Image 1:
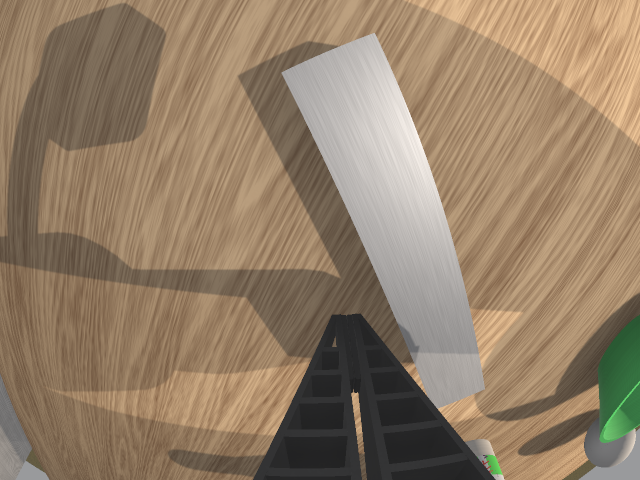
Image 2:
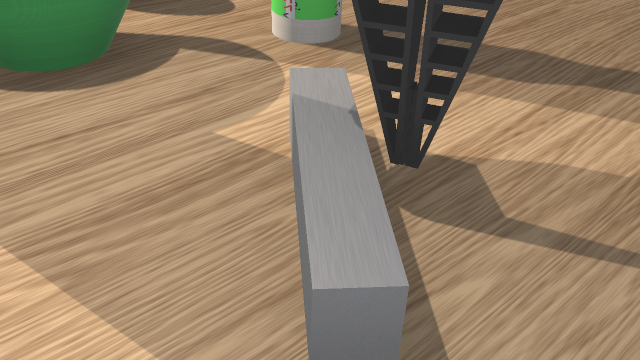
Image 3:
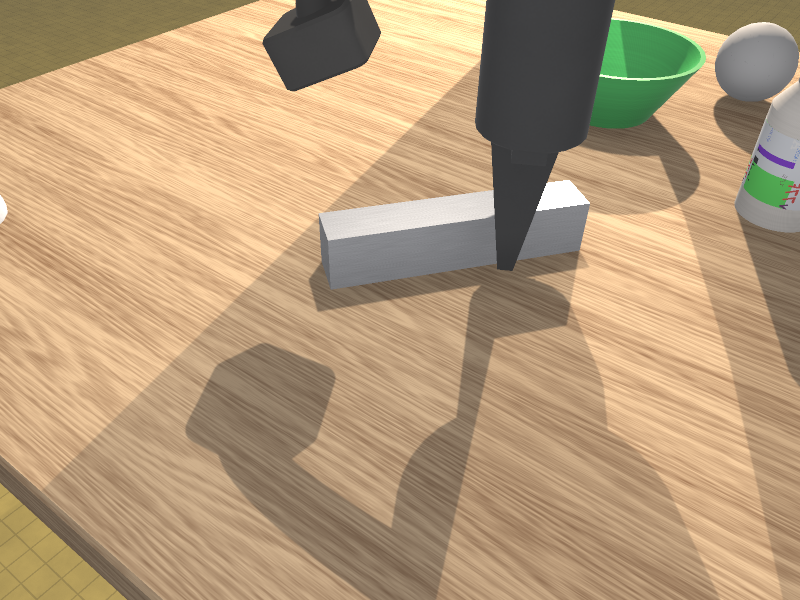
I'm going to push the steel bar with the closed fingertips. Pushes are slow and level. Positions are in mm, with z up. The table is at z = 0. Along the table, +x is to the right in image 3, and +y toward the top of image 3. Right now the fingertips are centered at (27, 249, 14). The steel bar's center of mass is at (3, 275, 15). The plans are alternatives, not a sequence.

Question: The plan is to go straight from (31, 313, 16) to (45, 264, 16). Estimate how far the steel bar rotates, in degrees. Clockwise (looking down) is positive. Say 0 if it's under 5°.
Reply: 31

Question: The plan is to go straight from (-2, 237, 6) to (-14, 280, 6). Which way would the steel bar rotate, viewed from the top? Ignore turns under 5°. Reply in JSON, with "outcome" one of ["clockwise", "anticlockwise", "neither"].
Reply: {"outcome": "clockwise"}

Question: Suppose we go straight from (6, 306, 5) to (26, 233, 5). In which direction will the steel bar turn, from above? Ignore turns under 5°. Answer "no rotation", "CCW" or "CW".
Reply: CW

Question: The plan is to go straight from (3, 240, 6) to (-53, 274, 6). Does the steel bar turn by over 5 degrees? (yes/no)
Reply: yes

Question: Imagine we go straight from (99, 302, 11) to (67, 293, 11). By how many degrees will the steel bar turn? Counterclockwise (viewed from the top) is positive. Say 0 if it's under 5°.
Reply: 0

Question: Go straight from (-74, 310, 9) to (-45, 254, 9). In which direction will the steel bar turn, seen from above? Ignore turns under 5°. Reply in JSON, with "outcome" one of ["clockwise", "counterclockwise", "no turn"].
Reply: {"outcome": "counterclockwise"}

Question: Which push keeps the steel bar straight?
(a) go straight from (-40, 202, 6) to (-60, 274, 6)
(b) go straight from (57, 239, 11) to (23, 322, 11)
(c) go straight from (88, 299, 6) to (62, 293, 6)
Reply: (c)

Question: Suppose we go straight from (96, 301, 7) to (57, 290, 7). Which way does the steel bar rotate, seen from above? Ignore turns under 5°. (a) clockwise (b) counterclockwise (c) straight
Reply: c

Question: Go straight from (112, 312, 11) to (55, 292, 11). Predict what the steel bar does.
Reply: It slides along with almost no turn.

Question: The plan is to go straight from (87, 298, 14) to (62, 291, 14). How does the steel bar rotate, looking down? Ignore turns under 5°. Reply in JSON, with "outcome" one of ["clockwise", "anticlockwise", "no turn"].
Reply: {"outcome": "no turn"}
